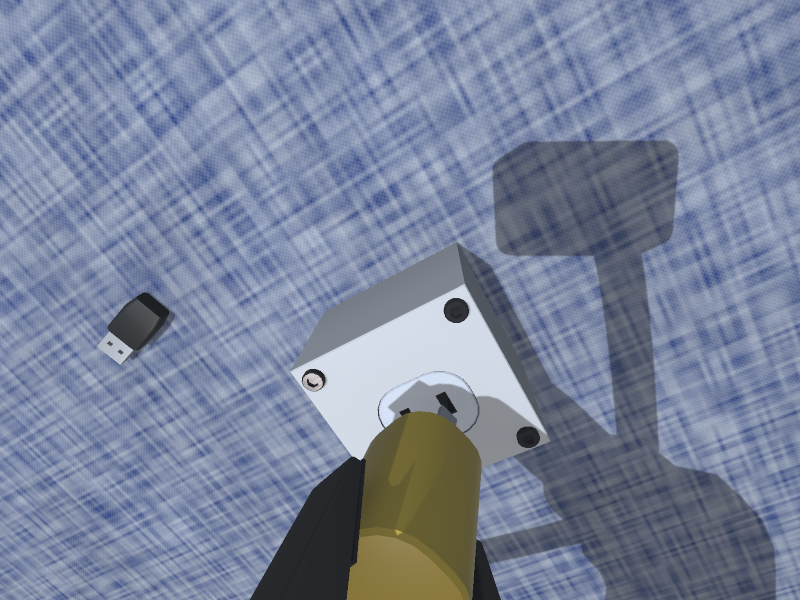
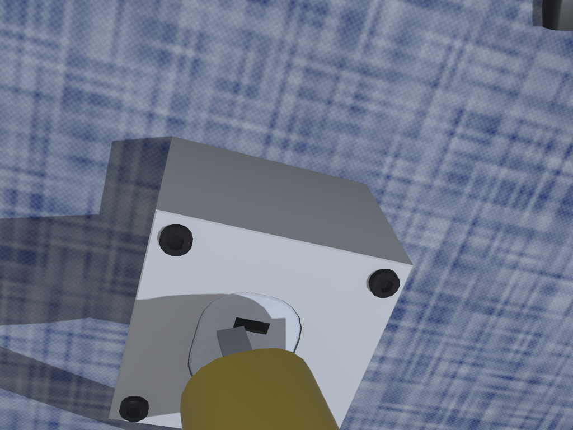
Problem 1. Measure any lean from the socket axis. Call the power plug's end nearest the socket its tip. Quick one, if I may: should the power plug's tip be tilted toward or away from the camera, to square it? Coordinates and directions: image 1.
Toward
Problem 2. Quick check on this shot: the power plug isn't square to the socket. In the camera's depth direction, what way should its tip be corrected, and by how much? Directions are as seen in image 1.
Toward the camera, 5.4°
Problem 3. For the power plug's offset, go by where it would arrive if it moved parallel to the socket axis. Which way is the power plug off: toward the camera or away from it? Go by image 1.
Away from the camera, 2.8 mm.
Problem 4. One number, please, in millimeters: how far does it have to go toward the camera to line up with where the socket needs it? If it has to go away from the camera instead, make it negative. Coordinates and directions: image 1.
+2.8 mm
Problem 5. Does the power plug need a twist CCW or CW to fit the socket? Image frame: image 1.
It needs a 16.8° twist CW.
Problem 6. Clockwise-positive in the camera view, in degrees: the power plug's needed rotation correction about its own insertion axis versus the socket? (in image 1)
16.8°
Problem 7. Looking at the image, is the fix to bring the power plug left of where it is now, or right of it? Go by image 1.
The fix is to bring it left.
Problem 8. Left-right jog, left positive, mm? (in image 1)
1.6 mm
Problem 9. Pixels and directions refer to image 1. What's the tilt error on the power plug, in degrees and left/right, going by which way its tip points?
8.5° right
